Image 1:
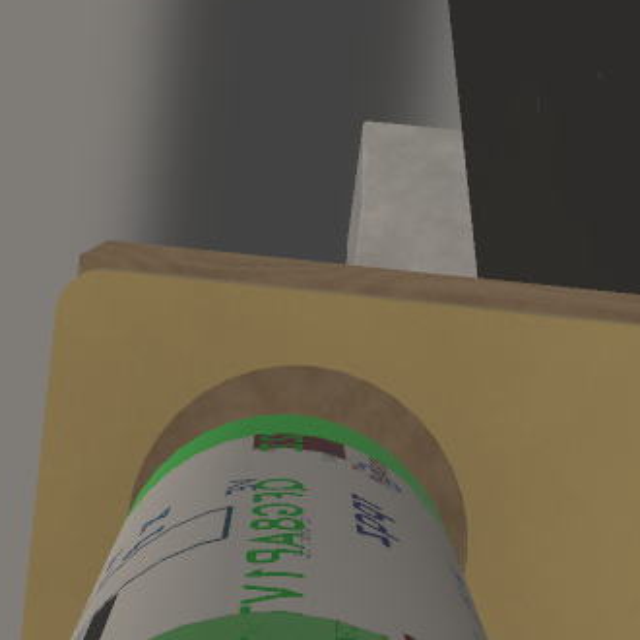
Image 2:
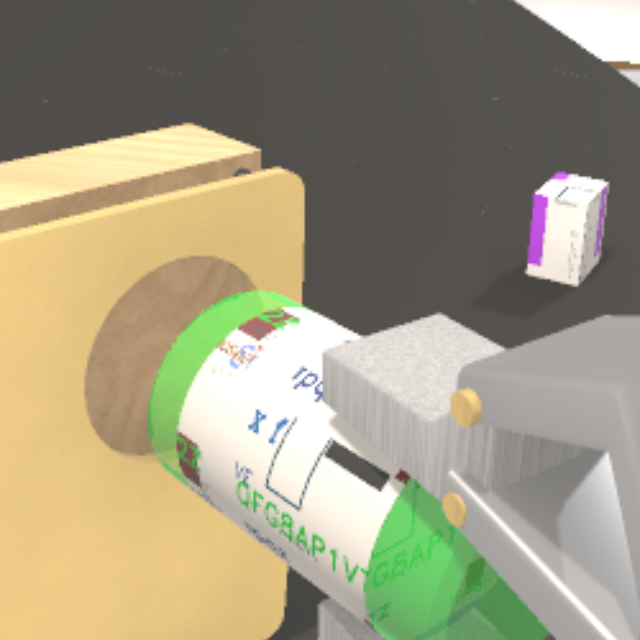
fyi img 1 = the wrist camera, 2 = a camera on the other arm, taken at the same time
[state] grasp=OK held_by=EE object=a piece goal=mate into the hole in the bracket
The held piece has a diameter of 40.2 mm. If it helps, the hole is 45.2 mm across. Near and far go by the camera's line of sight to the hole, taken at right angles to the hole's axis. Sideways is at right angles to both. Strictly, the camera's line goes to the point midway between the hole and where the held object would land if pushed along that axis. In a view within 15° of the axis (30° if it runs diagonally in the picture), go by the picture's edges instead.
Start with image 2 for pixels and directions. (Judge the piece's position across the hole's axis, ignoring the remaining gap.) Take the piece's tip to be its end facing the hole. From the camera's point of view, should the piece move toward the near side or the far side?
Toward the far side.

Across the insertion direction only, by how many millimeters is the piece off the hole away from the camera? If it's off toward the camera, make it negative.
-0.9 mm

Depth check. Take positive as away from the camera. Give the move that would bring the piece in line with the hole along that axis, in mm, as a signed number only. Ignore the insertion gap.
+0.9

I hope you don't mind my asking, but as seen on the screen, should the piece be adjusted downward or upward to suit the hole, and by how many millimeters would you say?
Downward, 1.2 mm
